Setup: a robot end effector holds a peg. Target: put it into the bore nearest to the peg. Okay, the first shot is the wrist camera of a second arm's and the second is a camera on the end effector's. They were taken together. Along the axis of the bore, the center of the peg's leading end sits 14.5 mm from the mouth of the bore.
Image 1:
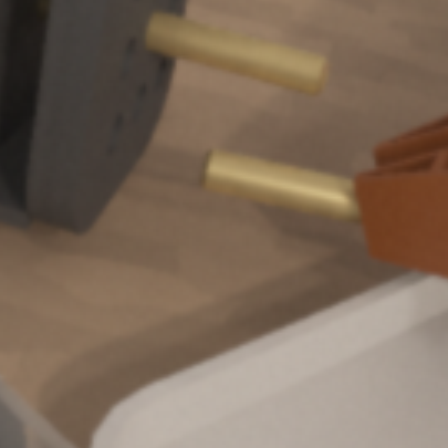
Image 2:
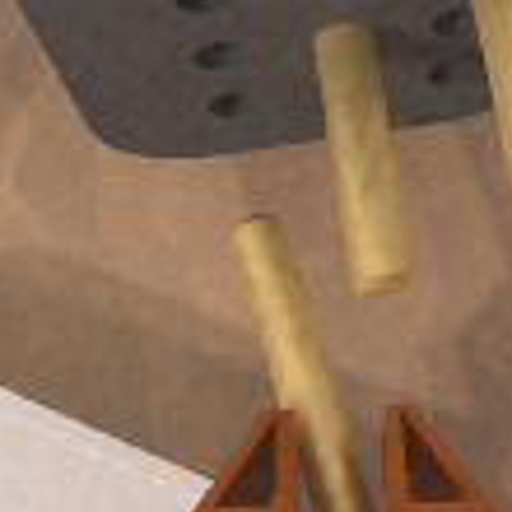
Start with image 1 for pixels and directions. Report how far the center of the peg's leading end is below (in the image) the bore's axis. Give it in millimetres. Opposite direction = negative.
1
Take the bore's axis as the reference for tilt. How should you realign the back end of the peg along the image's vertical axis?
Tilt it down
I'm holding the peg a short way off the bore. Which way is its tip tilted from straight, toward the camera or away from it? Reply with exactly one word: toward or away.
toward
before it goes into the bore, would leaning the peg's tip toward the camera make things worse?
yes
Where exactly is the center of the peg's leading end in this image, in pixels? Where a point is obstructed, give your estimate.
(202, 167)
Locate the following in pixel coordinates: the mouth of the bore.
(115, 134)
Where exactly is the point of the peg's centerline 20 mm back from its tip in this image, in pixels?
(328, 196)
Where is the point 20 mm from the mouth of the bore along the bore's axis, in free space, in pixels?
(238, 170)
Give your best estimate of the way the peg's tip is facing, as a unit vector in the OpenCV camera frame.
[-0.95, -0.22, 0.21]
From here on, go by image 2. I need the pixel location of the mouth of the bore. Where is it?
(236, 104)
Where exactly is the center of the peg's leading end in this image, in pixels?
(254, 222)
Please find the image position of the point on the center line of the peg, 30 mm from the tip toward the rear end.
(331, 471)
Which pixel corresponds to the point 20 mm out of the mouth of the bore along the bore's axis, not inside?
(257, 264)
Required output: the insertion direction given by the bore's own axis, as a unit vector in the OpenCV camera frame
[-0.14, -0.97, 0.20]
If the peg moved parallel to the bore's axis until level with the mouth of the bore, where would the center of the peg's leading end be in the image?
(239, 109)
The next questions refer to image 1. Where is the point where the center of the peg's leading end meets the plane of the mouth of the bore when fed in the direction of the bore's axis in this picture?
(114, 141)
